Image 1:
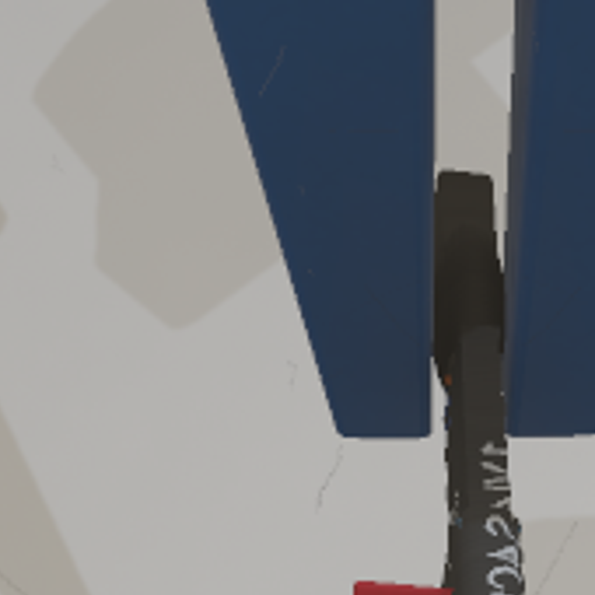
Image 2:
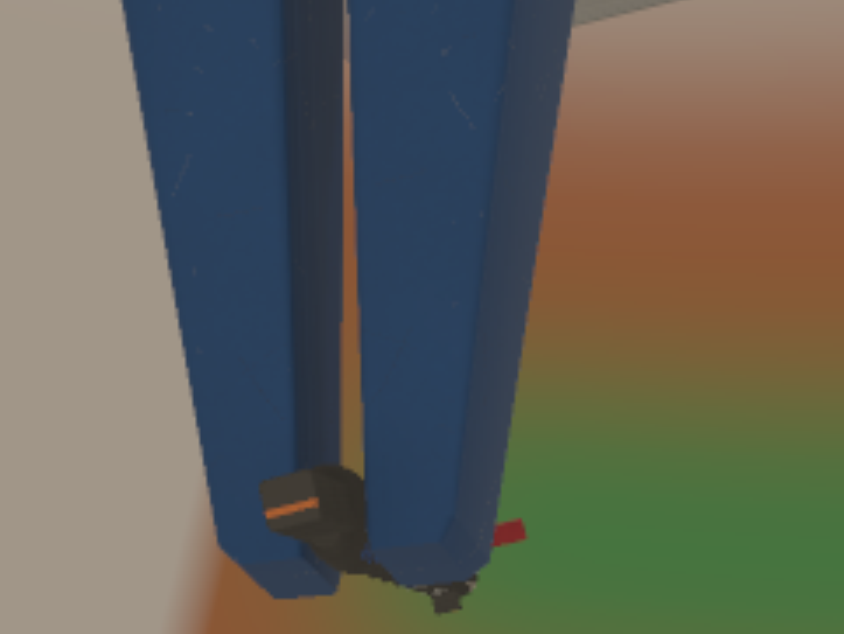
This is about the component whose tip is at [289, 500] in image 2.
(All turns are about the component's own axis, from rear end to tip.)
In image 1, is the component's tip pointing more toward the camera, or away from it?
Away
